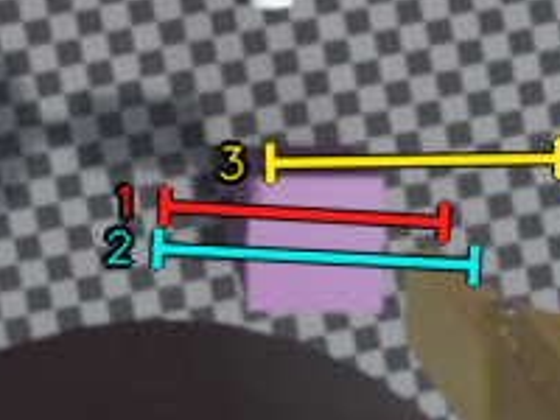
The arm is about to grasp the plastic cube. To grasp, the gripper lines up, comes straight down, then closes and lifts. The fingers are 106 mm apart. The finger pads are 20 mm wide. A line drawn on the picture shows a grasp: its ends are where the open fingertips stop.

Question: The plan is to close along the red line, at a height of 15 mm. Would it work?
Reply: Yes.
